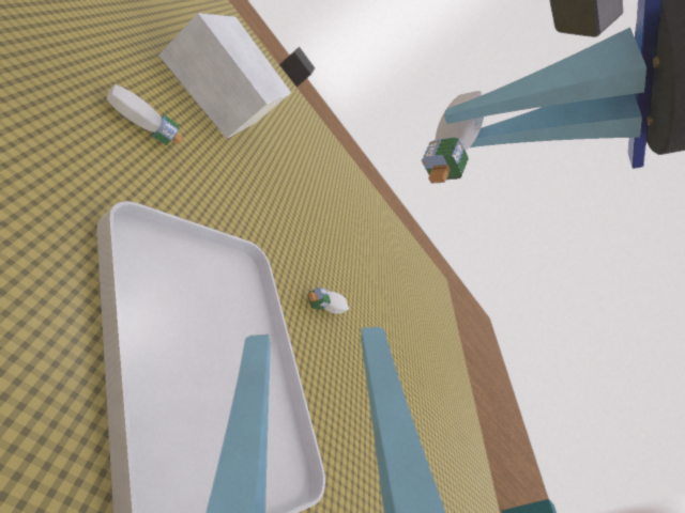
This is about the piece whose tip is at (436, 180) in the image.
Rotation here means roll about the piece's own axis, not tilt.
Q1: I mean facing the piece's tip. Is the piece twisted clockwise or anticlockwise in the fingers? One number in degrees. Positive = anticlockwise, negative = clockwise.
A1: 6
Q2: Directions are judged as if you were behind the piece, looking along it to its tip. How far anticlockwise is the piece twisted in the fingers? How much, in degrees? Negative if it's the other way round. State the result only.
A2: -6
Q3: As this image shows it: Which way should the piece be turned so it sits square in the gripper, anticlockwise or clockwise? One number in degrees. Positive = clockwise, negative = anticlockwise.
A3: 6
